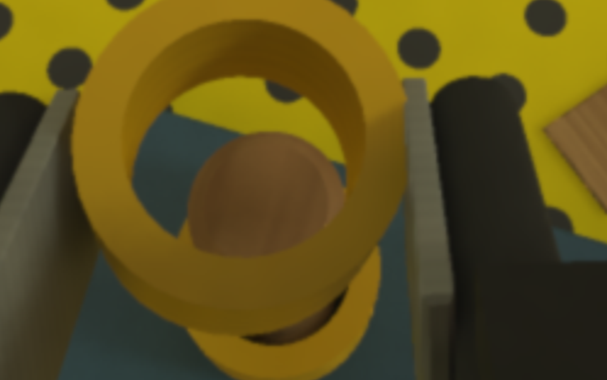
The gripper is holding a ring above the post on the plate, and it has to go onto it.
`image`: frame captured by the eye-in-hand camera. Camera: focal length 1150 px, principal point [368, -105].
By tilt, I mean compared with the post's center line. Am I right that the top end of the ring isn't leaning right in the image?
No
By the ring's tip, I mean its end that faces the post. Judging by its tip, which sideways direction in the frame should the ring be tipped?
Right
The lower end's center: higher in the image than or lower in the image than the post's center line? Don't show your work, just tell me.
lower
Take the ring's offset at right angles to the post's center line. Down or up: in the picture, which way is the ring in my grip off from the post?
down
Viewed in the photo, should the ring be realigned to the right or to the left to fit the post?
Right
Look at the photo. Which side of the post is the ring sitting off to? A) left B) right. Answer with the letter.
A
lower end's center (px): [240, 179]
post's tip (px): [266, 204]
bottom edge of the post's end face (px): [263, 268]
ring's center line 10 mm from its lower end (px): [243, 150]
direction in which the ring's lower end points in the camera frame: [-0.12, 0.47, 0.87]
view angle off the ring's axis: 14.3°
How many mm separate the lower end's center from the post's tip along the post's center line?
Hard to tell when looking along the axis: probably 4 to 18 mm. A look from the side would settle it.
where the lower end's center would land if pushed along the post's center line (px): [248, 215]
